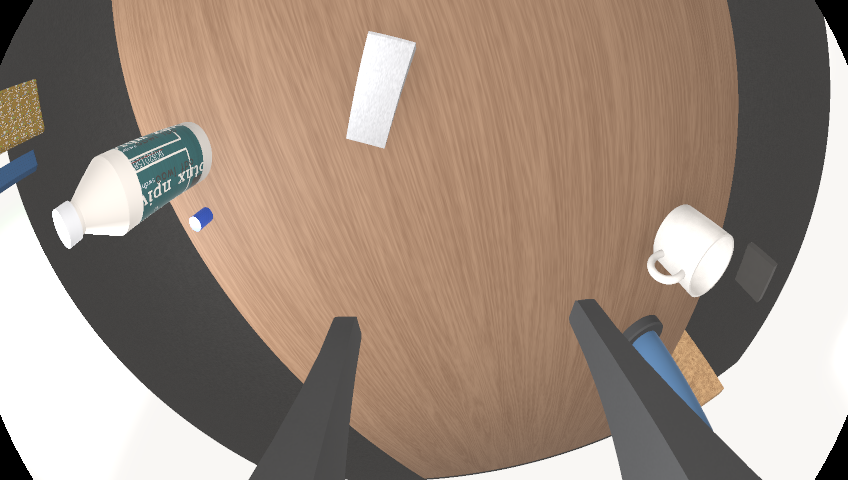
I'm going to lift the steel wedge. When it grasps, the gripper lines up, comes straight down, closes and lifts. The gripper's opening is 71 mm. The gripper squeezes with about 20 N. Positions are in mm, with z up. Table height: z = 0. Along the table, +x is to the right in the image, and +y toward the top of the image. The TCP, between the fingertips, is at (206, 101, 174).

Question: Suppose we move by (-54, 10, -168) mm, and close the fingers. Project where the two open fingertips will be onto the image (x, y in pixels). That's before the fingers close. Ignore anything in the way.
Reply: (332, 161) and (416, 154)

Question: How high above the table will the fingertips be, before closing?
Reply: 6 mm

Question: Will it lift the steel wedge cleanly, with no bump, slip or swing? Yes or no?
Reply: No
